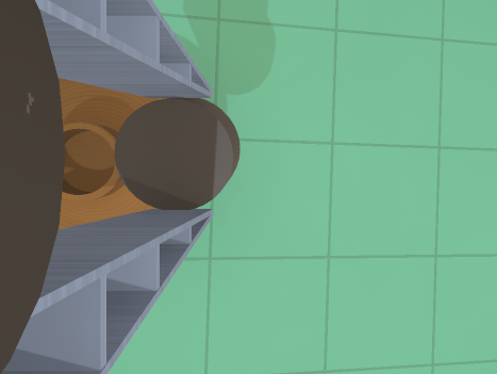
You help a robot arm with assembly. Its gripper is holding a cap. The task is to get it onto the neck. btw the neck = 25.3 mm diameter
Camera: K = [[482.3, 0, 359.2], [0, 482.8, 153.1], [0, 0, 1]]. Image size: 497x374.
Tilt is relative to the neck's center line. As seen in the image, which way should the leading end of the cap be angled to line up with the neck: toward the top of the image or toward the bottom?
bottom
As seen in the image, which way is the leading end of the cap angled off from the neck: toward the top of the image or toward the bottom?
top
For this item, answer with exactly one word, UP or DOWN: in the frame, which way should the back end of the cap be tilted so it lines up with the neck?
UP
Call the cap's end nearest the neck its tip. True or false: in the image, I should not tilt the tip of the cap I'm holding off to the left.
False
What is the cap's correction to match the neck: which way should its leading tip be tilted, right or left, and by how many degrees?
Left, 5.9 degrees
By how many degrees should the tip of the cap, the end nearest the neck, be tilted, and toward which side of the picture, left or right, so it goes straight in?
5.9° to the left
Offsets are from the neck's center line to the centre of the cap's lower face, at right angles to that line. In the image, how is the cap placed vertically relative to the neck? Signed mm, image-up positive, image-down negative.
+4.4 mm
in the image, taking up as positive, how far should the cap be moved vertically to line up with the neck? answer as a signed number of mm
-4.4 mm
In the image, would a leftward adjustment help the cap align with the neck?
Yes
